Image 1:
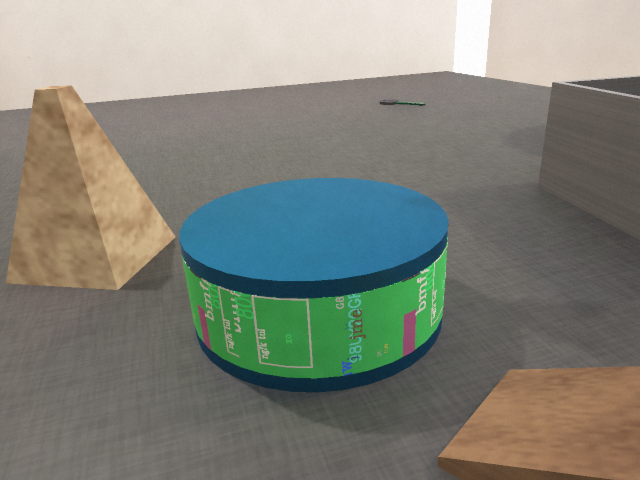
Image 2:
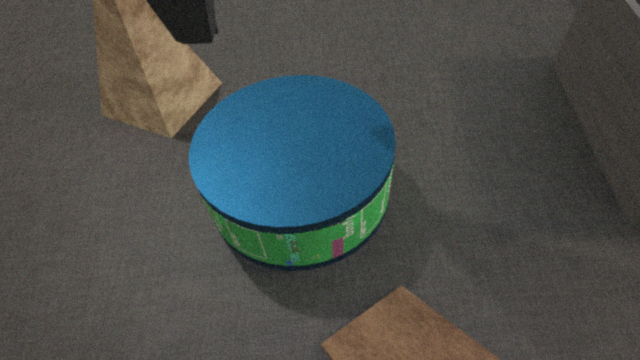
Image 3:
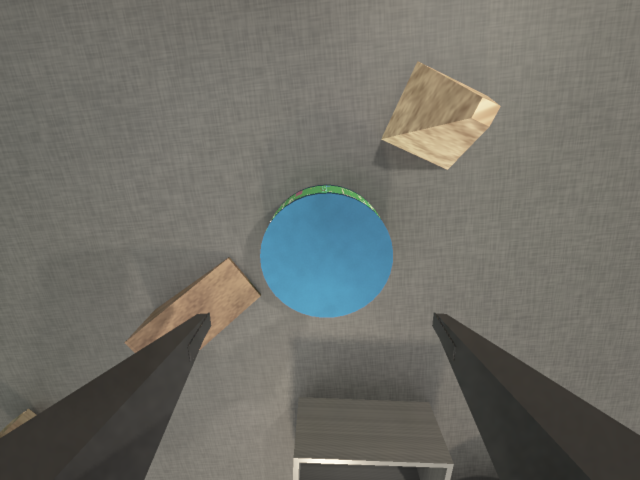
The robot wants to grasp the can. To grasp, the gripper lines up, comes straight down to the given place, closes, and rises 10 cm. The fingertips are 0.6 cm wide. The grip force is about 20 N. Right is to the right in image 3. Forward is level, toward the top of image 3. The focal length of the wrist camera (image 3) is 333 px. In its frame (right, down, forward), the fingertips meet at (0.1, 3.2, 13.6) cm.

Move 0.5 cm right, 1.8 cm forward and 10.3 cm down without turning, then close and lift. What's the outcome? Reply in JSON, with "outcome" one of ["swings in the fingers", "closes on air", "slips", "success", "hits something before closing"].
{"outcome": "success"}
